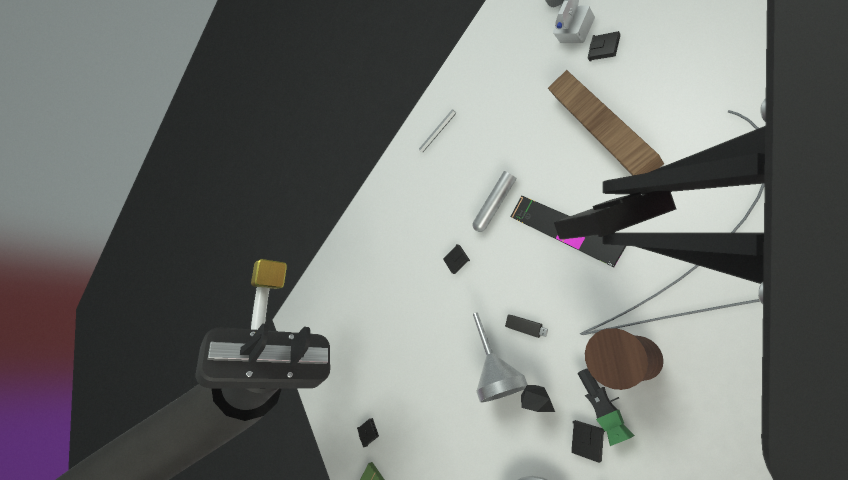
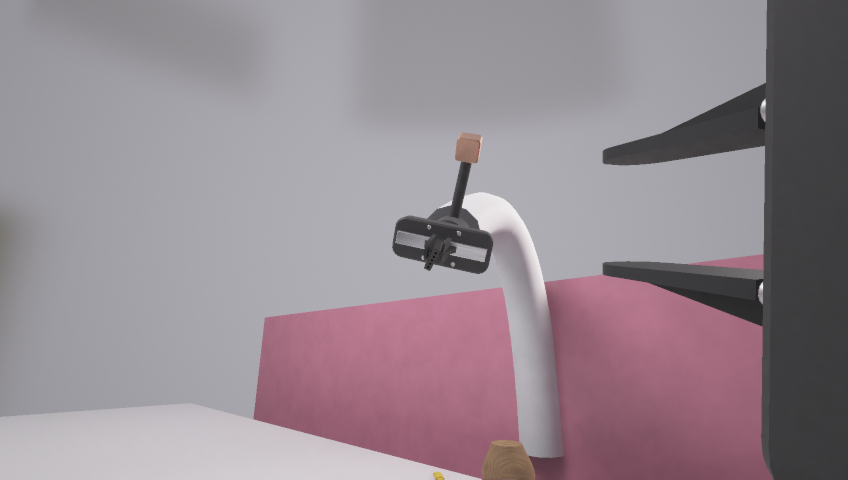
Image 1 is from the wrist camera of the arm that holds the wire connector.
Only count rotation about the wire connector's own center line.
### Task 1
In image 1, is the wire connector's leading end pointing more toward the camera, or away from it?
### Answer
away
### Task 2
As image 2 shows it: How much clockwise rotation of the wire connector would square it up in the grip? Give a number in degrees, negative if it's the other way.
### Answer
-18
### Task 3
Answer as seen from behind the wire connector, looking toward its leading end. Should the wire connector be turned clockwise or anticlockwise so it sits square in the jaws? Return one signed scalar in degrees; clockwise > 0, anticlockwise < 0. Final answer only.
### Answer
18
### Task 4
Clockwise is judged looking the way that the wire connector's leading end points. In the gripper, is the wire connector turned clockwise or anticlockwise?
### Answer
anticlockwise
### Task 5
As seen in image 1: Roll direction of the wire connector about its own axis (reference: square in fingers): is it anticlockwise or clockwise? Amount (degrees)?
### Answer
18° anticlockwise
